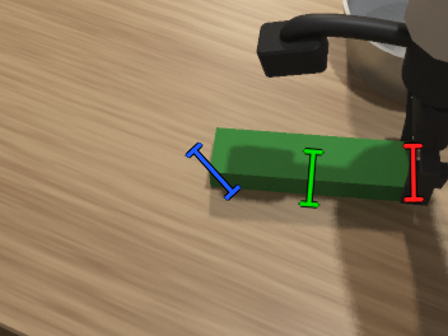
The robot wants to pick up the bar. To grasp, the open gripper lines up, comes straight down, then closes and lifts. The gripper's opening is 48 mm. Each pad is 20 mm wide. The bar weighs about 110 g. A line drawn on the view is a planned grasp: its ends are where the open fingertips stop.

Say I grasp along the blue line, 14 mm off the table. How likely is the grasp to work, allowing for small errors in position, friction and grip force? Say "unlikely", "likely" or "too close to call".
unlikely
